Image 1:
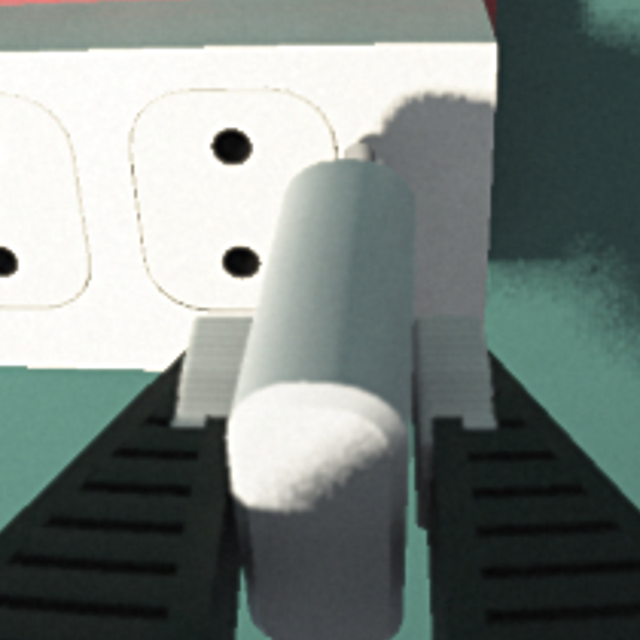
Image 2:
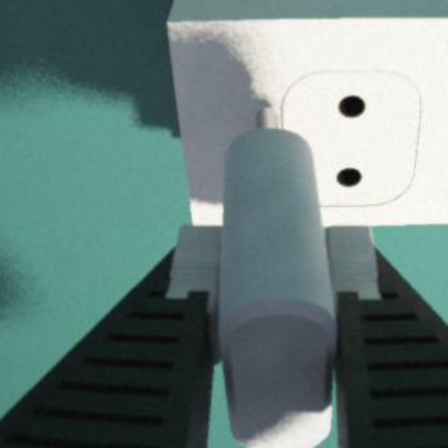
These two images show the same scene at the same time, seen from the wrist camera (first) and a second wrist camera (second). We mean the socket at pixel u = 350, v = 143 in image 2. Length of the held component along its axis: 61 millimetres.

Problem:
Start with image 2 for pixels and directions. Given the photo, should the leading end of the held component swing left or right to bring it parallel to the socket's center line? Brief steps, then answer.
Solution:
Leading end at (268, 153)
50 mm back along its center line: (276, 338)
If it were straight, that would be at (259, 344)
The difference has a component of 17.6 px right
At about 6.32 px/mm, that's 17.6 / 6.32 = 2.8 mm
Its back end leans asin(2.8 / 50) = 3° that way, so its leading end points left
=> right

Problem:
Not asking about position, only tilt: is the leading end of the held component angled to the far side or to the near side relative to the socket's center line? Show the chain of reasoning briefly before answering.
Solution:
If it were straight, the held component would be seen about 38° from end-on
It's seen about 36° from end-on
Its back end leans 38 - 36 = 2° to the near side, so its leading end points to the far side
=> far side

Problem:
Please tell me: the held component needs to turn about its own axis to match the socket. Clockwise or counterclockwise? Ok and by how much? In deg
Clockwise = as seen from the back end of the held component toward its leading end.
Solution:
counterclockwise, 1°
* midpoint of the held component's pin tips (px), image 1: (359, 214)
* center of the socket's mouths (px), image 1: (236, 206)
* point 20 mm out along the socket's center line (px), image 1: (220, 283)
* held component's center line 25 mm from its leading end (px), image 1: (346, 322)
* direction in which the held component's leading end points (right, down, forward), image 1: [0.06, -0.47, 0.88]
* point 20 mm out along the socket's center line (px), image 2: (357, 205)
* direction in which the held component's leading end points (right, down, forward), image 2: [-0.06, -0.54, 0.84]
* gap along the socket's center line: 2.8 mm
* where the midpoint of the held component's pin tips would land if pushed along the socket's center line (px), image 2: (268, 145)
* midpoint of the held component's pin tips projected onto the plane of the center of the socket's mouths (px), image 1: (359, 204)

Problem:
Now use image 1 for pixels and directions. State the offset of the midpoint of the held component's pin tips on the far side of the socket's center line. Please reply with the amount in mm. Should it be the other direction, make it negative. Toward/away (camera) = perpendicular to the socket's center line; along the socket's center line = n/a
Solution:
-2.7

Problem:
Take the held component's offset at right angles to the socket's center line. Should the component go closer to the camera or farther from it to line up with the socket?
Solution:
Farther
